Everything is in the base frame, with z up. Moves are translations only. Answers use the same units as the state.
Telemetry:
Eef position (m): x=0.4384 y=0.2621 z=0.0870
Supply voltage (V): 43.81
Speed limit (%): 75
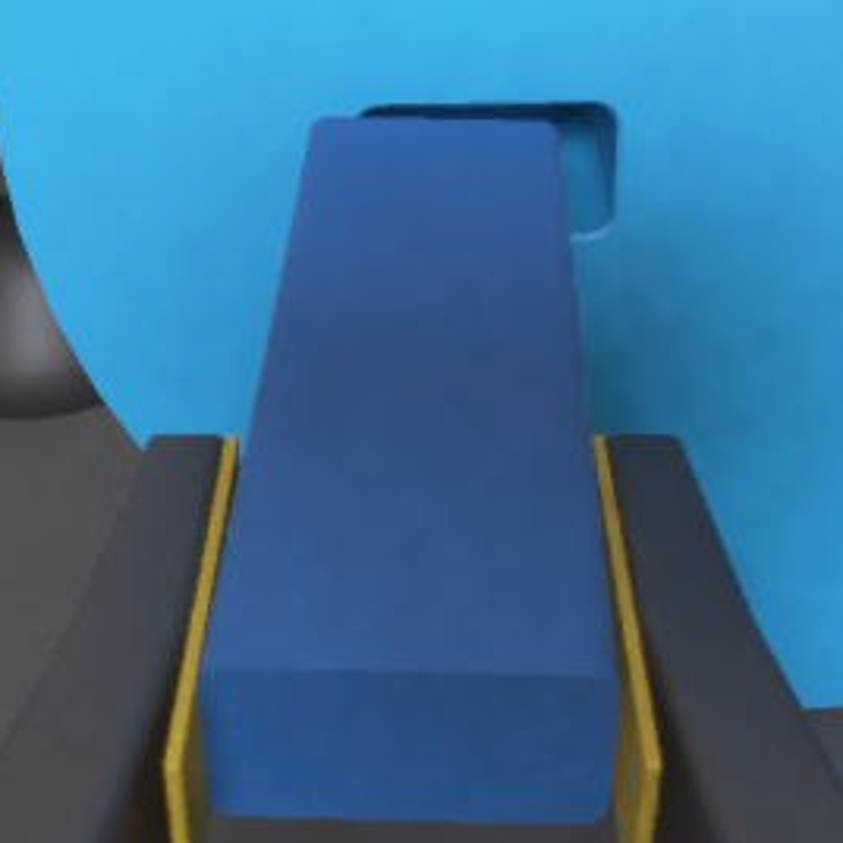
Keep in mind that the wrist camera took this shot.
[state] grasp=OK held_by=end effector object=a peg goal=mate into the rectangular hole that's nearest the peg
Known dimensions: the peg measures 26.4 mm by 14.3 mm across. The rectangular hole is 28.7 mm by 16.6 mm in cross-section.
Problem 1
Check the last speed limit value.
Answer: 75%
